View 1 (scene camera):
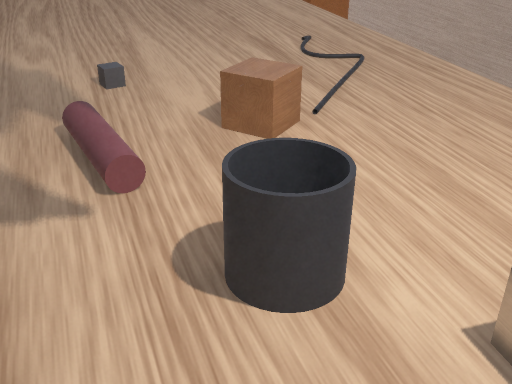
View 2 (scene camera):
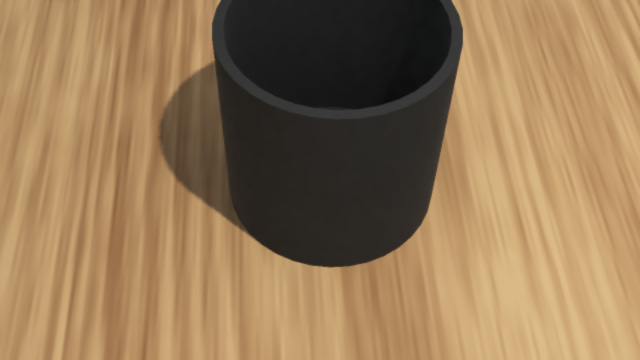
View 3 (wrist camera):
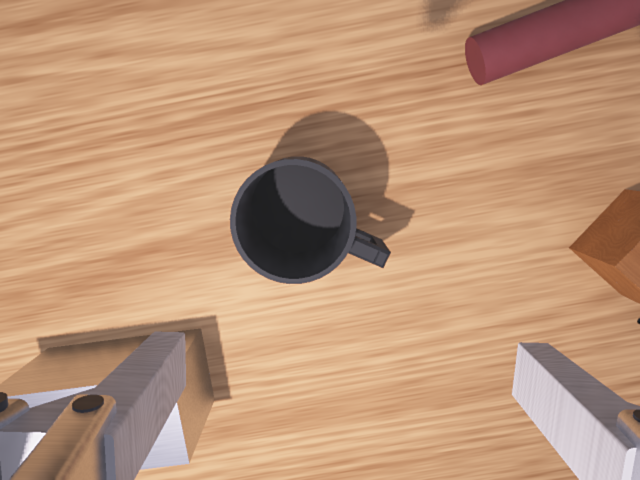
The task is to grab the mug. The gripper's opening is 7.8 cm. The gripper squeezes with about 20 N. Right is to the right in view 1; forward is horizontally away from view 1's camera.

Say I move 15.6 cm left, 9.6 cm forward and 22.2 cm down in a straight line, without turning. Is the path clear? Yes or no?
Yes
